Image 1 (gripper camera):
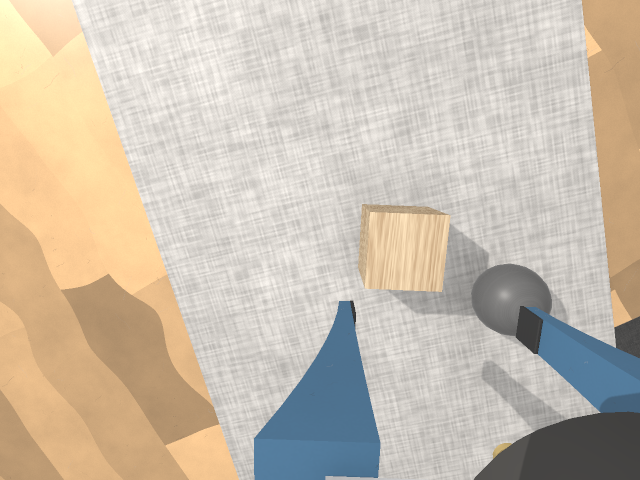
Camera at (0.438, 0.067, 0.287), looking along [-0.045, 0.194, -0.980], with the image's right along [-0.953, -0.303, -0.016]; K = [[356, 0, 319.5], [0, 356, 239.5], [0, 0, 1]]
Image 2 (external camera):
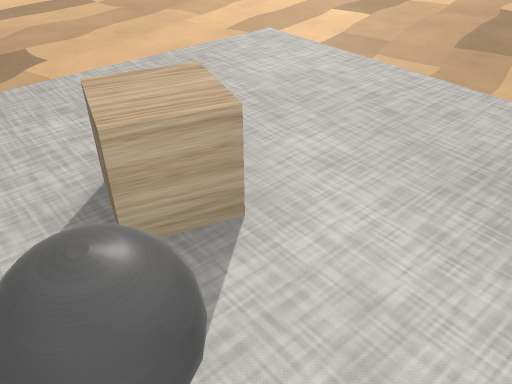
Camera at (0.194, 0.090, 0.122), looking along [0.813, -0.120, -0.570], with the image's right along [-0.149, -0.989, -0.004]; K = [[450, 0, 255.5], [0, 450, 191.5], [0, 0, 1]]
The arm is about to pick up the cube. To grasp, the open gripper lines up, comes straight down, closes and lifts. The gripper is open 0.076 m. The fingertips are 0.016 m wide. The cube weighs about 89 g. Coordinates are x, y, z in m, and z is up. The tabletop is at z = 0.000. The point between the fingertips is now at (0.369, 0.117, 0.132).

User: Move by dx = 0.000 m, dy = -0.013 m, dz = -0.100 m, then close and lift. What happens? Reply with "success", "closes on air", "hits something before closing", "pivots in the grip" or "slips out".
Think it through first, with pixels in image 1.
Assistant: Open fingertips: (347, 244) and (451, 247)
Their height above the table: 0.032 m
Way in: clear.
The fingers overlap it by 0.021 m from their tips.
Width at the pads: 0.052 m
Once gripped, the pads press on it head-on.
Weight: about 89 g
Center of mass: (398, 244), 0.001 m horizontally from the middle of where it's gripped
The pads can hold that.
Answer: success

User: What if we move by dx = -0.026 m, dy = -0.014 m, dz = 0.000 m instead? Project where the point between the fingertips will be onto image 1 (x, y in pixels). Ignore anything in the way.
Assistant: (498, 307)

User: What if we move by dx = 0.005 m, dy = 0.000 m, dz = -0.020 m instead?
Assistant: (413, 299)
